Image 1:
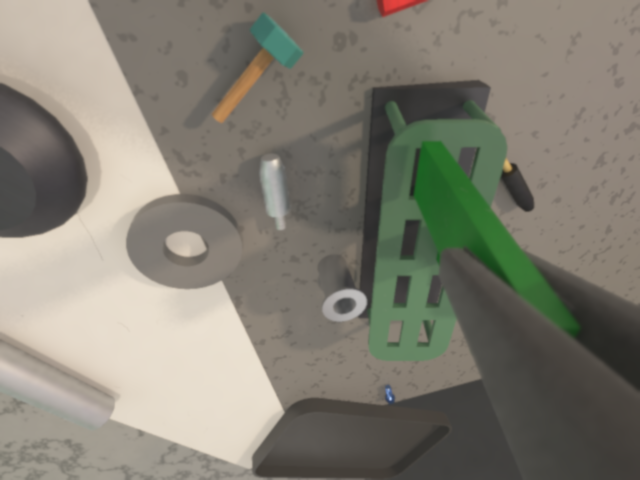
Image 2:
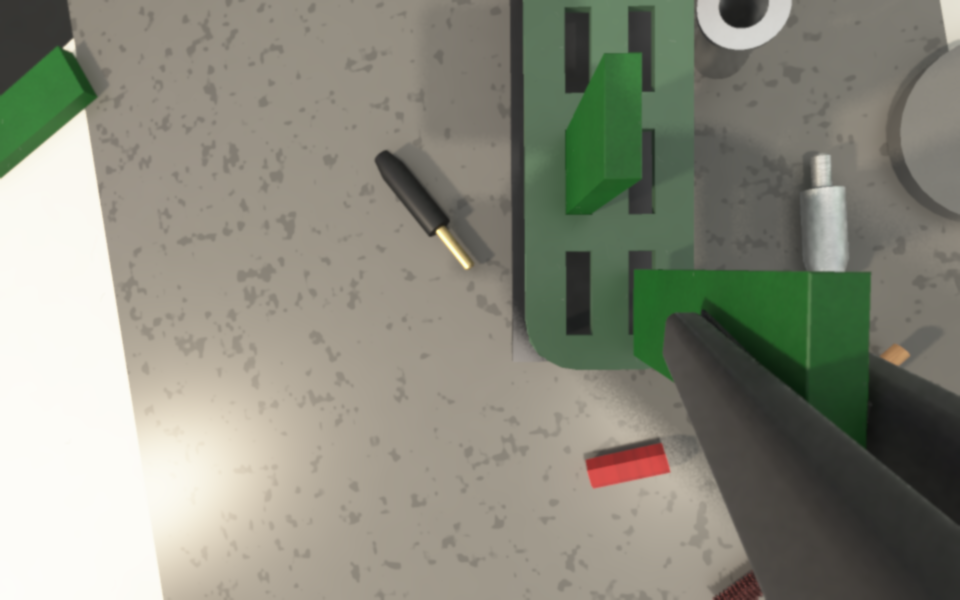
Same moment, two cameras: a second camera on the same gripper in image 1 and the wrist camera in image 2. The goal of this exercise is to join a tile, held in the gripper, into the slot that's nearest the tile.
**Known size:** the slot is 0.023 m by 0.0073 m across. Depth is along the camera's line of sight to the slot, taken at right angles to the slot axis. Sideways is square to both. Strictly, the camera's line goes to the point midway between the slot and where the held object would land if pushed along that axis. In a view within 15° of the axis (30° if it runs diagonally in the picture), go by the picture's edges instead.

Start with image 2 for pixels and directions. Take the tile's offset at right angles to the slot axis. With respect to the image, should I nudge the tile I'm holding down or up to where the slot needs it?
up

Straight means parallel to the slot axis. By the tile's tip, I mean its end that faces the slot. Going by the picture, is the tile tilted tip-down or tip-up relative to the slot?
tip-up

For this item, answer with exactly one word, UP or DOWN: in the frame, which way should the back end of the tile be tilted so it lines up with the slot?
UP

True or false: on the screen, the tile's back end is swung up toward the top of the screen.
False
